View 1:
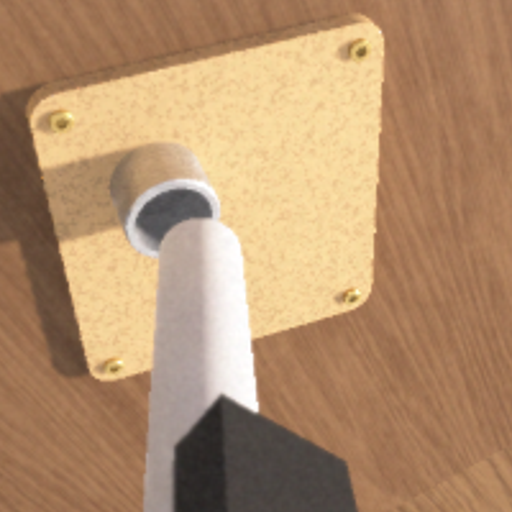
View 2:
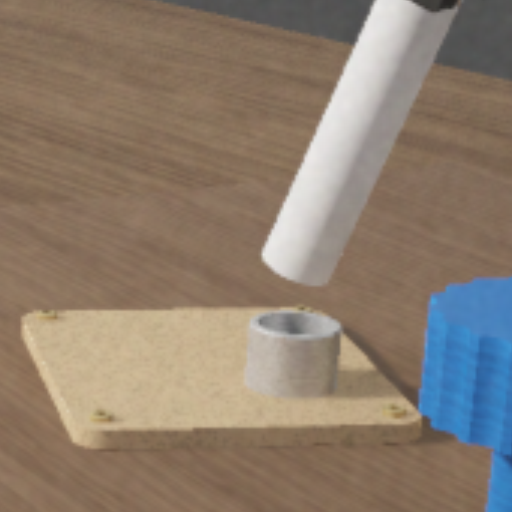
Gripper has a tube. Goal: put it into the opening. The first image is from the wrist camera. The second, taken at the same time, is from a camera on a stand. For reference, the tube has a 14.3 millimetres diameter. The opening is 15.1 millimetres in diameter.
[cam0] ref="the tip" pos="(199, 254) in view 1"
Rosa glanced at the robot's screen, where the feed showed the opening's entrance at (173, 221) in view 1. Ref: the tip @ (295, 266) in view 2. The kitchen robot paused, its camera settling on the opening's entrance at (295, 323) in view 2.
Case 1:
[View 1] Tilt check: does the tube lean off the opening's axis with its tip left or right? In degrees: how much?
Right, 11.4 deg
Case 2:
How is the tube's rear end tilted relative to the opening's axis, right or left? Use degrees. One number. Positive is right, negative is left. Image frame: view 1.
-11.4
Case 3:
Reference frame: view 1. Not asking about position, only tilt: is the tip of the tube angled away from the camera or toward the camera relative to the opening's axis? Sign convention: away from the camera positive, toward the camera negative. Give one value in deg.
17.5
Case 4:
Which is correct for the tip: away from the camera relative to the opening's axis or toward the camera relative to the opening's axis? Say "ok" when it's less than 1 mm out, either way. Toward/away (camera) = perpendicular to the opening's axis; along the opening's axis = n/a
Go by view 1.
Toward
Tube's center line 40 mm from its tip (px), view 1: (203, 397)
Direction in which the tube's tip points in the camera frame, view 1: [-0.02, -0.42, 0.91]
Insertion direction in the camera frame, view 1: [-0.30, -0.58, 0.75]
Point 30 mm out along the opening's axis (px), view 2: (306, 178)
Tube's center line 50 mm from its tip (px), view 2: (399, 42)
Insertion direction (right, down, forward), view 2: [-0.02, 0.94, 0.34]
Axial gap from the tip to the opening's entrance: 12.6 mm
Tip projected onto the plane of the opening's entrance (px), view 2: (291, 326)
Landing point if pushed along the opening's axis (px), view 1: (179, 211)
